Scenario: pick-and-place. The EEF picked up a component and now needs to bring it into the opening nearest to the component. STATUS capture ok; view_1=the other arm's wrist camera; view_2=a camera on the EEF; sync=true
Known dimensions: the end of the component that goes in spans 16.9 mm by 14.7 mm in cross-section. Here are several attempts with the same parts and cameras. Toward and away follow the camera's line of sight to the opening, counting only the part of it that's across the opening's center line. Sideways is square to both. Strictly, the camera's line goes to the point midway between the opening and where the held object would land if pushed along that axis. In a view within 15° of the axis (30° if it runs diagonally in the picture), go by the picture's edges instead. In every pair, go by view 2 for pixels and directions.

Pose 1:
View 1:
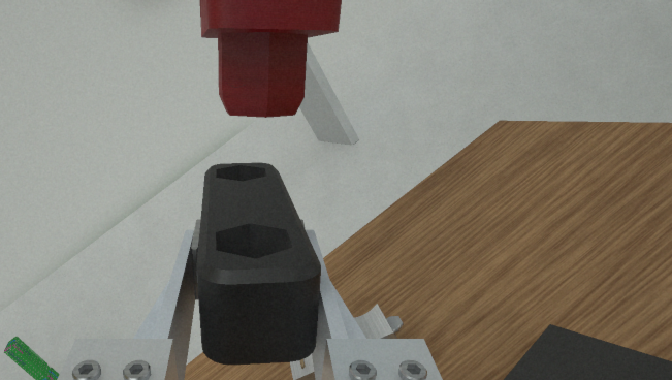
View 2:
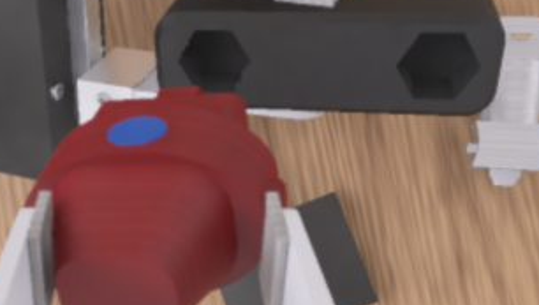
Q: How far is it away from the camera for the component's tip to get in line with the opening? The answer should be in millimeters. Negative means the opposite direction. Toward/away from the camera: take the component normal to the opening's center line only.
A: -2
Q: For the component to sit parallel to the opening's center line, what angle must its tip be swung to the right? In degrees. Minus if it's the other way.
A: 3
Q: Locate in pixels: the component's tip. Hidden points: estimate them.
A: (185, 112)
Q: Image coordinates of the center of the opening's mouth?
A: (214, 62)
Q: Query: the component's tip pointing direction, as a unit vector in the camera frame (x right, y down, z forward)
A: [0.19, -0.57, 0.80]

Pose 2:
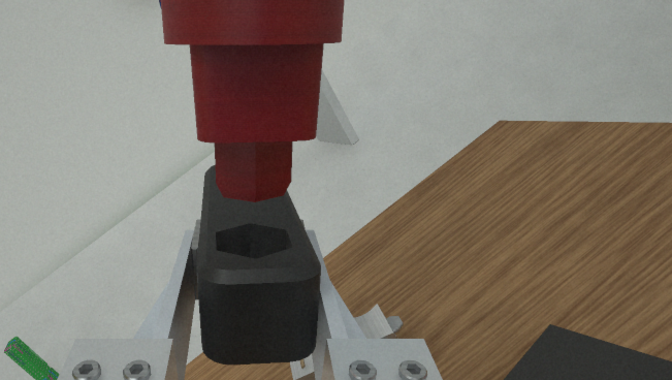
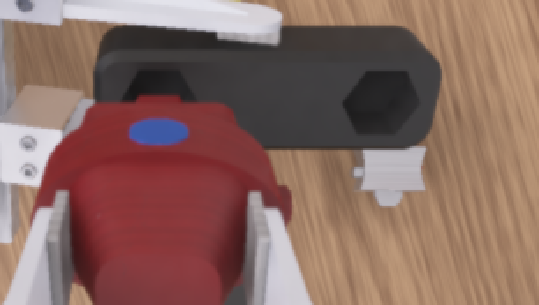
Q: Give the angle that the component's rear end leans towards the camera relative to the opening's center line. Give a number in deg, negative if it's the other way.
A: 0
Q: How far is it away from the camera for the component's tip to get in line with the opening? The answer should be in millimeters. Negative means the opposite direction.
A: 0
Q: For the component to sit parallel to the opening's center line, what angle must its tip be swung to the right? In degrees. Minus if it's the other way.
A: 0
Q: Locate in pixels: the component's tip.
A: (158, 121)
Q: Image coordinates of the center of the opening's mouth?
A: (158, 102)
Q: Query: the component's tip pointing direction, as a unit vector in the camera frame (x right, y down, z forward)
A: [0.00, -0.53, 0.85]

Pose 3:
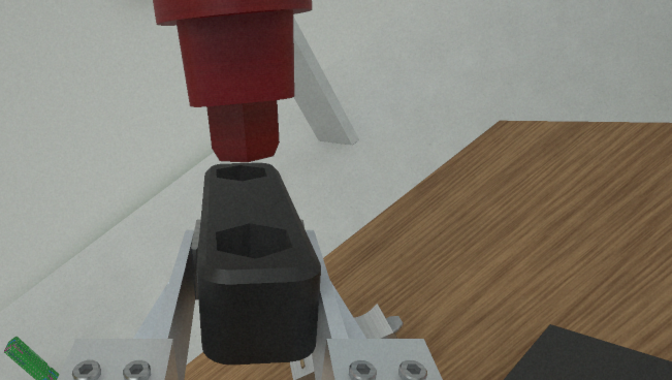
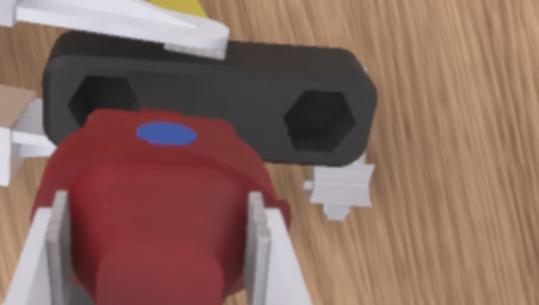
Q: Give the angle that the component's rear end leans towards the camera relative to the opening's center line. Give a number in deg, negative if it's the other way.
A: 4
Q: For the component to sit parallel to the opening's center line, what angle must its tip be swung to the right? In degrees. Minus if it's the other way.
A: 0
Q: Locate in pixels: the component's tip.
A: (157, 136)
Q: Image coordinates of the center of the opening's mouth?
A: (104, 107)
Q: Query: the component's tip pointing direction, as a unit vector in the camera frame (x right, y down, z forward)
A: [0.00, -0.47, 0.88]
